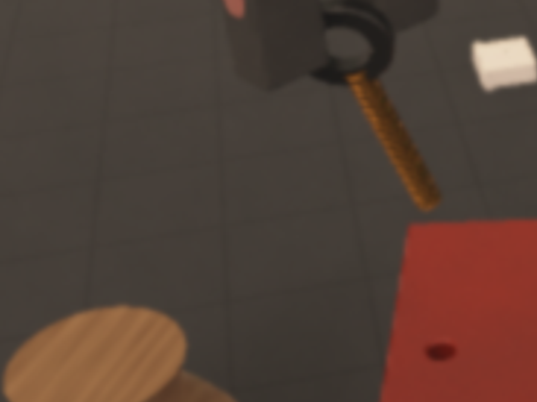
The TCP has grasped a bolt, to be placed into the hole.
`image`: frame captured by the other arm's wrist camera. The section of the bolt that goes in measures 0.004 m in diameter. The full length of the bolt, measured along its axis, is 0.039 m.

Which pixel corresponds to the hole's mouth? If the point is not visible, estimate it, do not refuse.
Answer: (441, 349)
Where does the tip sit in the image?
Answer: (429, 200)
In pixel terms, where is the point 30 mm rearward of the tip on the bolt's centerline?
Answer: (348, 54)
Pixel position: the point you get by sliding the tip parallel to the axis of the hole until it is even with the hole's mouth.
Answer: (446, 352)
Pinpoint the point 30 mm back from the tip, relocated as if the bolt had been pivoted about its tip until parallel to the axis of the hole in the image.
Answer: (408, 12)
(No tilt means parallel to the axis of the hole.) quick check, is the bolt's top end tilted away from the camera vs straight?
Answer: no
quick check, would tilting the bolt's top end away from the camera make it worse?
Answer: no
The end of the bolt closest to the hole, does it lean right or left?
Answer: It leans right.
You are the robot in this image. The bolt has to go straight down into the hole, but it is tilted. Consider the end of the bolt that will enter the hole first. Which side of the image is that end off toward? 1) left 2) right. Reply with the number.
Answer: 2
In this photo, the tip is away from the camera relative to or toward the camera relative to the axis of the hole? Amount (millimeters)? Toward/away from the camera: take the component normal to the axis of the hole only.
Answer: Toward, 1 mm
